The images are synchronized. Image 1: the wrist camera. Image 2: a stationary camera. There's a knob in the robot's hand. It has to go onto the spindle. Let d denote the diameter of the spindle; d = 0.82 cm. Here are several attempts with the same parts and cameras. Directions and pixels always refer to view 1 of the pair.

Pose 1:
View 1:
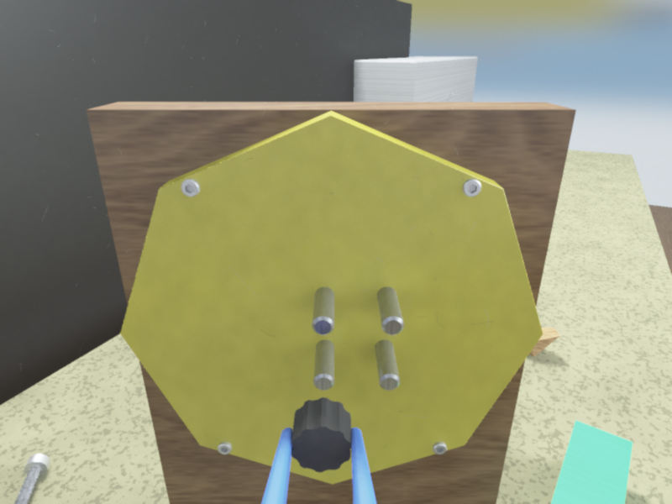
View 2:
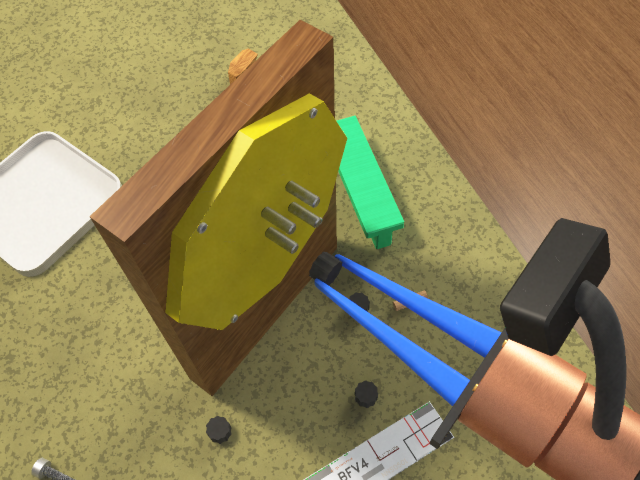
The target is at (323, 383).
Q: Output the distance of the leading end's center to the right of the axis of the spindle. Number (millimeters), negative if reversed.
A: 0.0
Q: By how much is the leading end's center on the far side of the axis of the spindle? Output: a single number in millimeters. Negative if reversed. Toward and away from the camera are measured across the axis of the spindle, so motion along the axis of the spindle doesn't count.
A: 0.0
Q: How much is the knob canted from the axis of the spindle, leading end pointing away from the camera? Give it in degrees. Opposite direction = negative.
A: 0.0

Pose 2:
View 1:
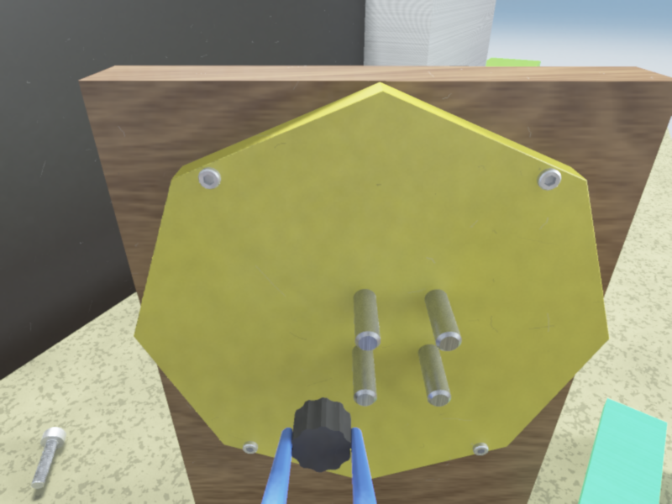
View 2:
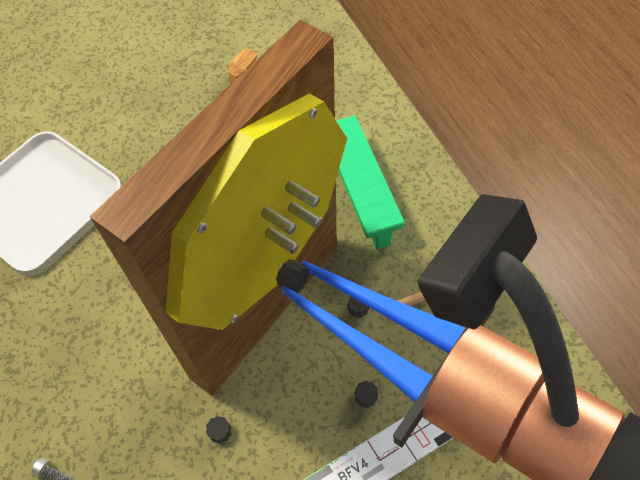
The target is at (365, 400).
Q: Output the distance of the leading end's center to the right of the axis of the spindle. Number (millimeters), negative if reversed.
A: -15.0
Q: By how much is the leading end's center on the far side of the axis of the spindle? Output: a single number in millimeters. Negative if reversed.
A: 7.9
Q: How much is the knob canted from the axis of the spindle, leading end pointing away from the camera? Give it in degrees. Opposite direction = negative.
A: 7.1

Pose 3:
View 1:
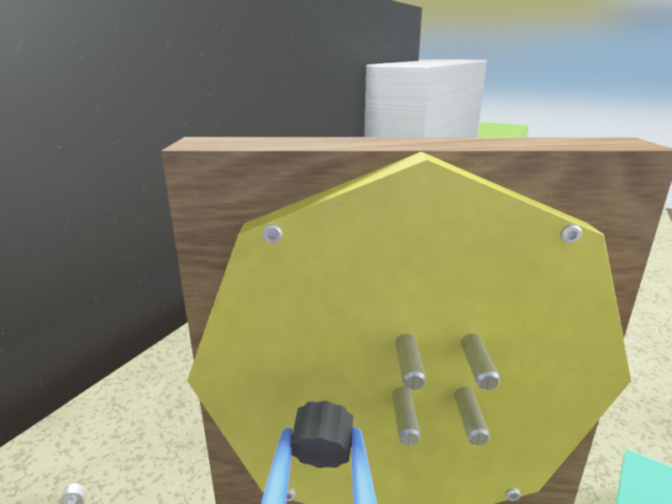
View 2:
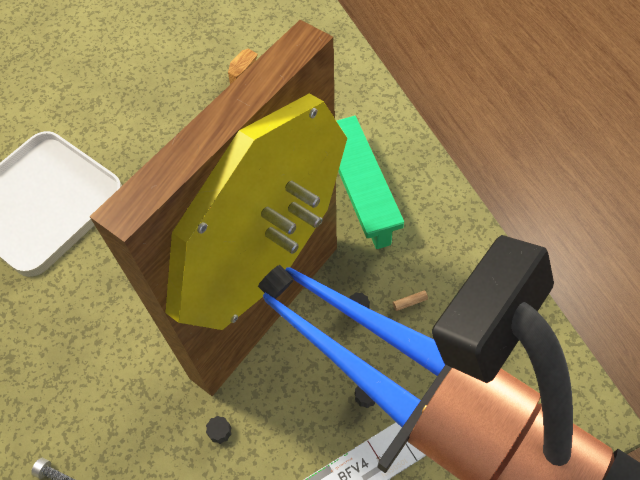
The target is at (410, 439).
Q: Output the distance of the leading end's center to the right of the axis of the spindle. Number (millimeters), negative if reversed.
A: -29.7
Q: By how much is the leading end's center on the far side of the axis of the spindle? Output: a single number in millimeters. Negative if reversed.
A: -16.8
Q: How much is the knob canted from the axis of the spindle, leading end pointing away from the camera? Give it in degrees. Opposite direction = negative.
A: -14.9

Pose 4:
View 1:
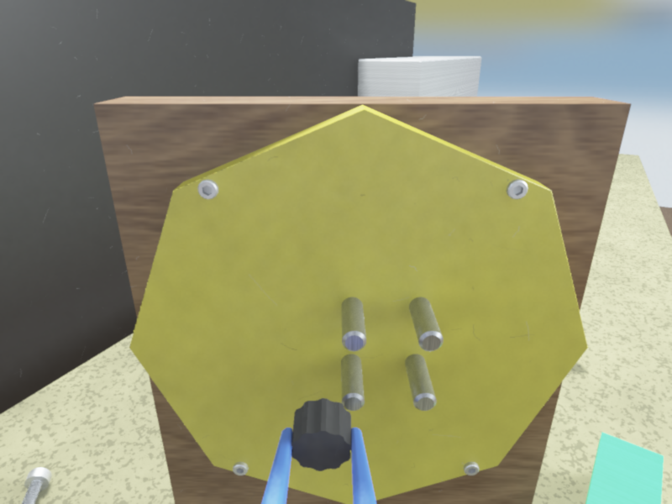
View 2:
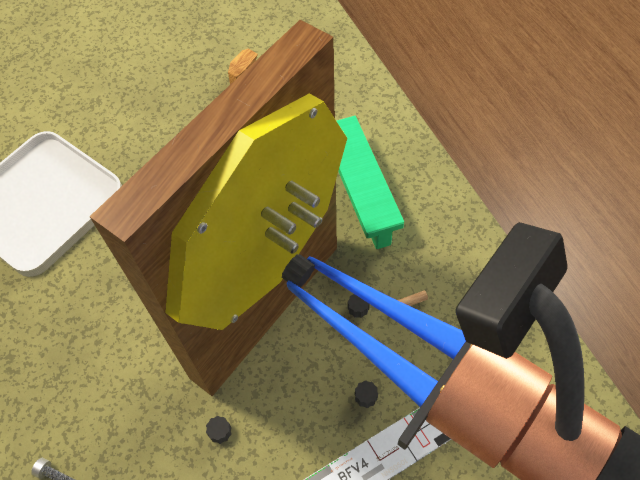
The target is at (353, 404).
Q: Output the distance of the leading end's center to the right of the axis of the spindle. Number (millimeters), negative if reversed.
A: -10.9
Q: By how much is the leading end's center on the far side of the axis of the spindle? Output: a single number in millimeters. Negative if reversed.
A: 3.1
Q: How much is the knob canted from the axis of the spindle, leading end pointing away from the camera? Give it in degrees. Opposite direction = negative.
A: -6.0
